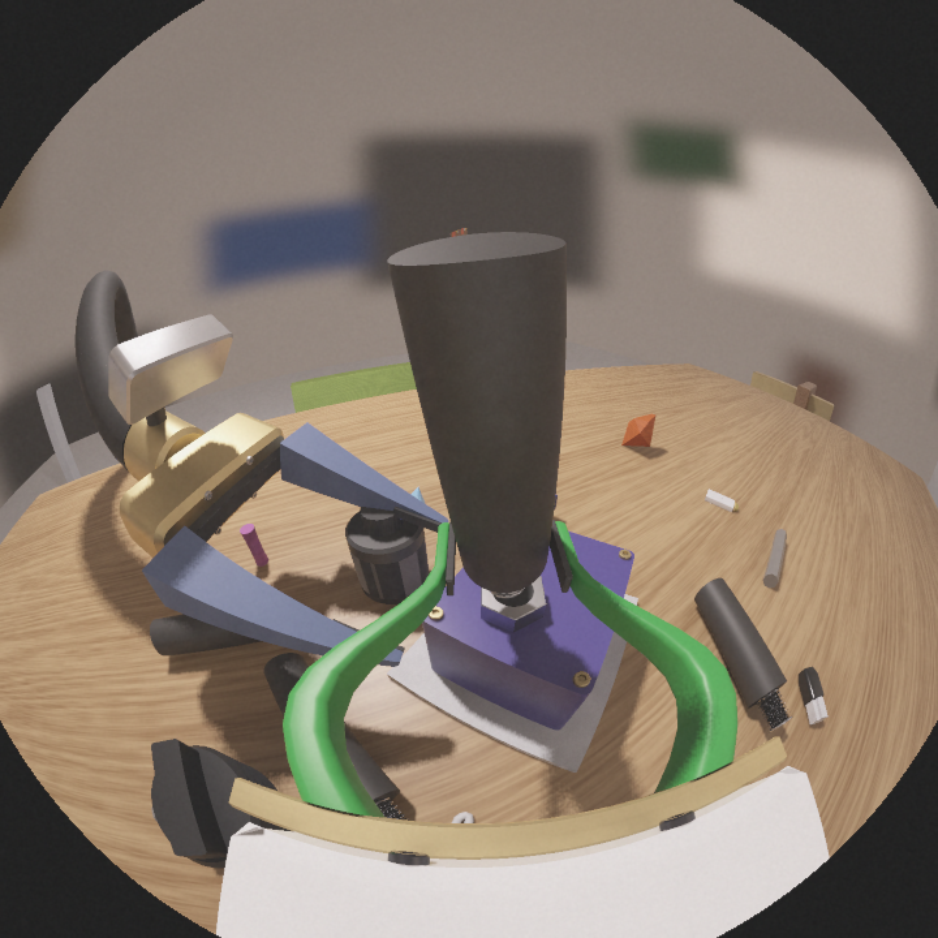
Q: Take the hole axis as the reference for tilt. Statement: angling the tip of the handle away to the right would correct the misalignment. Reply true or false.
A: false

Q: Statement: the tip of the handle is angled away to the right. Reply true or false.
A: true

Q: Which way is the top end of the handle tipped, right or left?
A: It's tipped left.

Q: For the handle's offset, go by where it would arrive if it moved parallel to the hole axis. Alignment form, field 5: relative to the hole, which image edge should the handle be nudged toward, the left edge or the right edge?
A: Right edge

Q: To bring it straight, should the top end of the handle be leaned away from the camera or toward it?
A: Lean it 18.4 degrees away from the camera.

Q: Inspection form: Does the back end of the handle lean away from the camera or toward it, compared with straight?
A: The back end leans 18.4° toward the camera.

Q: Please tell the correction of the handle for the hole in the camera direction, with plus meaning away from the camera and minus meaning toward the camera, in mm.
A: +6.6 mm
